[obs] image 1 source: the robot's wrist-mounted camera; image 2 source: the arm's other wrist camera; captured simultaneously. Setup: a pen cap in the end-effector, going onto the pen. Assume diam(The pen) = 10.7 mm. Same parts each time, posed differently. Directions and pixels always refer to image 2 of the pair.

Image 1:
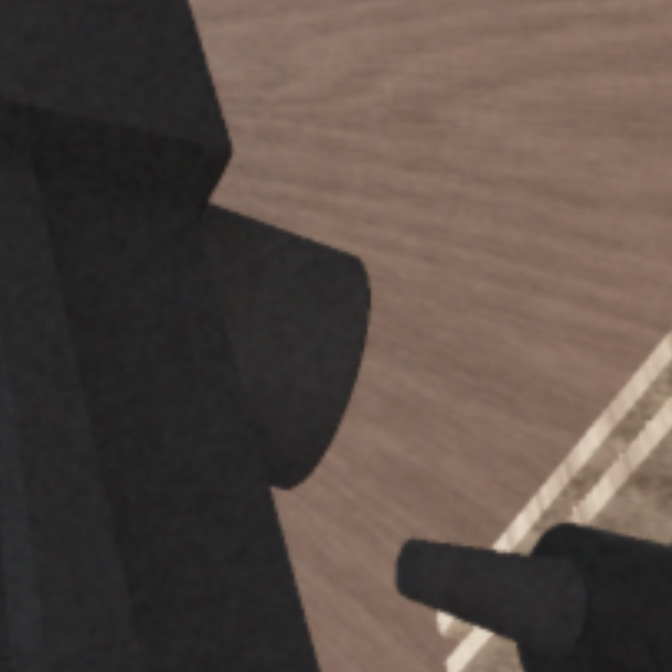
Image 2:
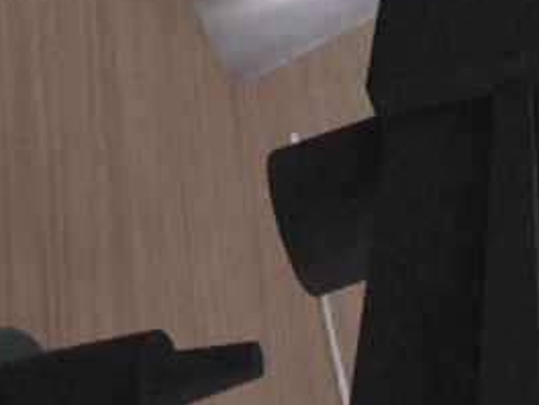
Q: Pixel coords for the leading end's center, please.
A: (292,224)

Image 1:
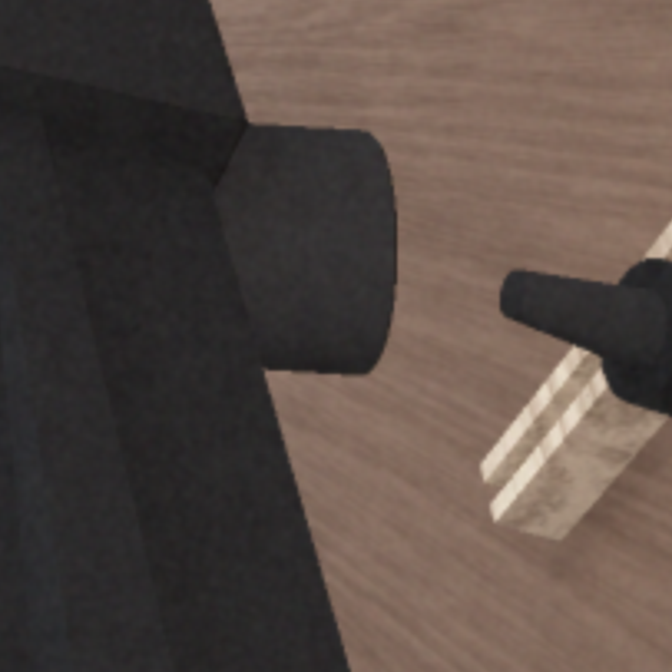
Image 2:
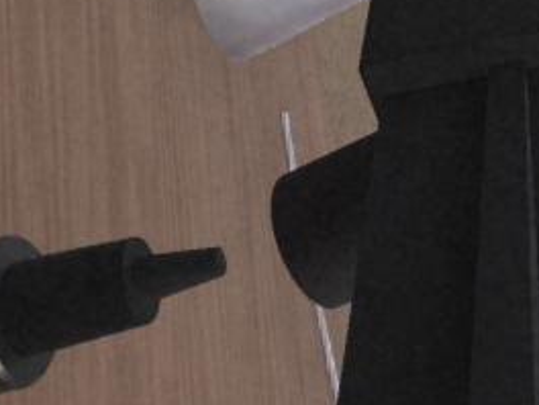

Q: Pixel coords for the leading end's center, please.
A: (309,240)

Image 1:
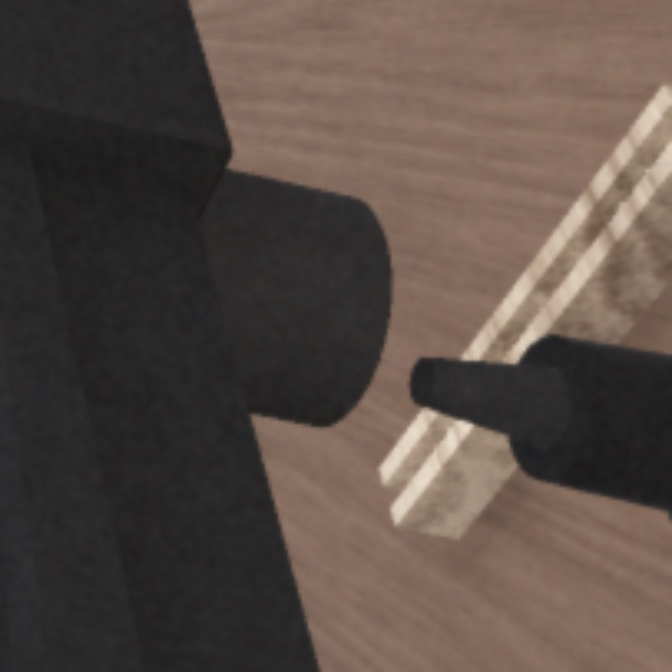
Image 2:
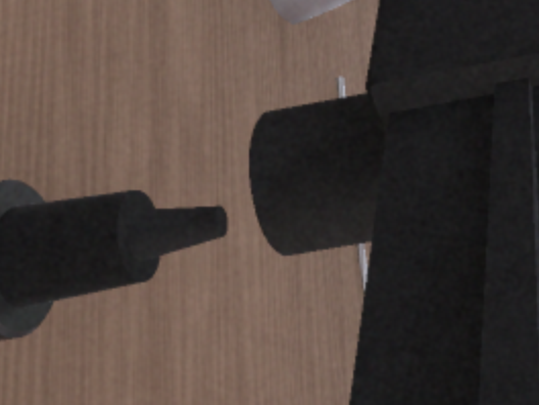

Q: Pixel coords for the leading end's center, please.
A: (276,183)

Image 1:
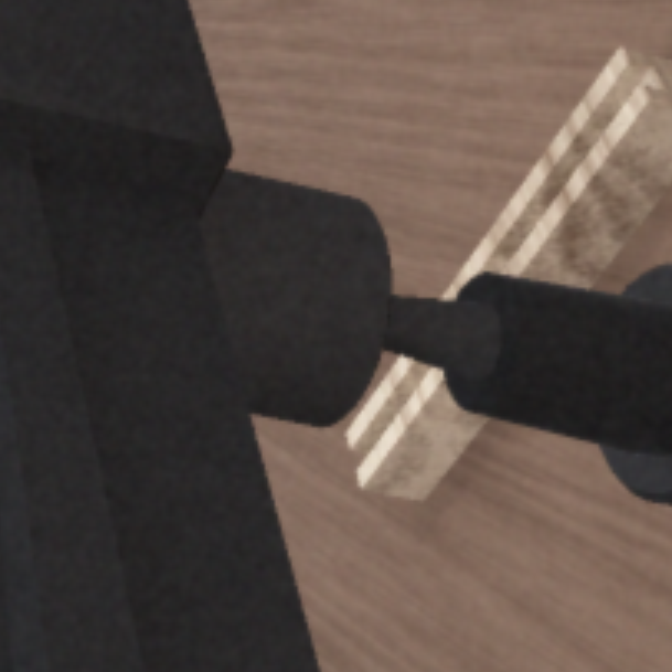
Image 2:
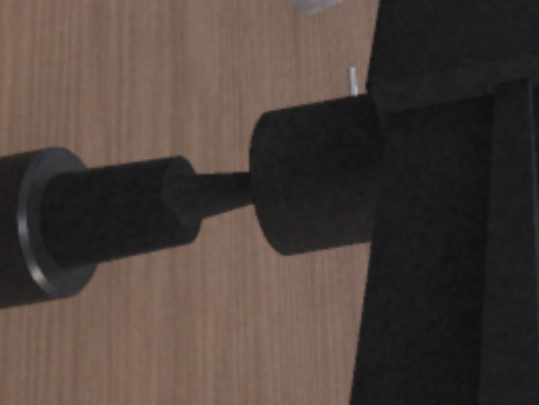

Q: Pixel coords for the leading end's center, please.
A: (276,183)
